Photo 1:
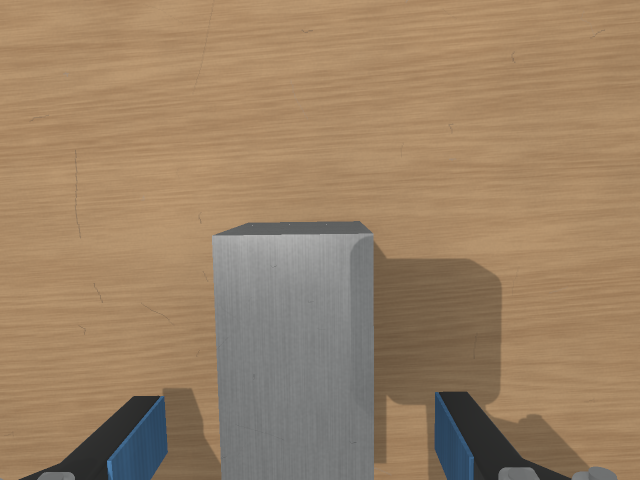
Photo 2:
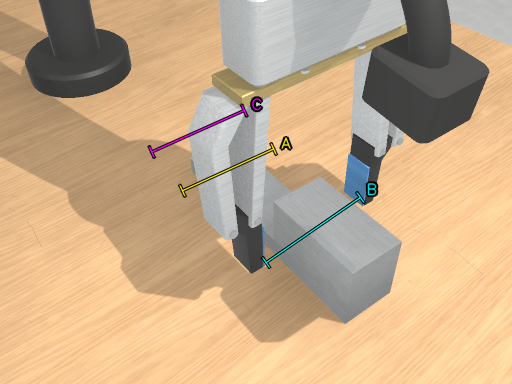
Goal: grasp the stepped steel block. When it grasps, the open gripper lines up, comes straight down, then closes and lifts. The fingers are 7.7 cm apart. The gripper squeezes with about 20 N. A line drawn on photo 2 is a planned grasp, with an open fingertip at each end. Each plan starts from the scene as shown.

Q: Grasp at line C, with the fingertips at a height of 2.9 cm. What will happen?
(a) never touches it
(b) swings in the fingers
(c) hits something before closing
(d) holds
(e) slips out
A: a

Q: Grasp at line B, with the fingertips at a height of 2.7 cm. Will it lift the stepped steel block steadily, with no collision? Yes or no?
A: Yes
